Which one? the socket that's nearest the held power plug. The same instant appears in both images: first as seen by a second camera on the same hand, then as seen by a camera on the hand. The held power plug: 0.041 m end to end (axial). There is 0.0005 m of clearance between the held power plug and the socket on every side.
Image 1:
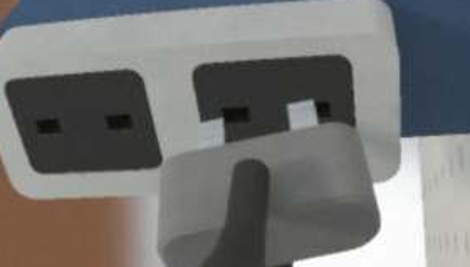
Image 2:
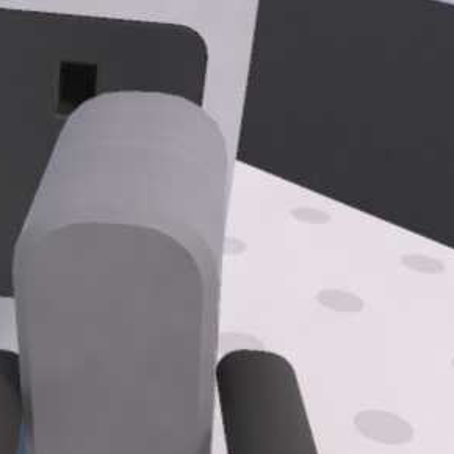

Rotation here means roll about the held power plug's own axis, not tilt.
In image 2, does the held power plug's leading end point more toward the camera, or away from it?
Away
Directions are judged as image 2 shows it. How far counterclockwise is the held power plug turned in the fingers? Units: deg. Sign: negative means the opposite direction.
0
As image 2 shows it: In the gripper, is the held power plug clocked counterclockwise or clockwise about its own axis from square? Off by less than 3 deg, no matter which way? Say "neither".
neither
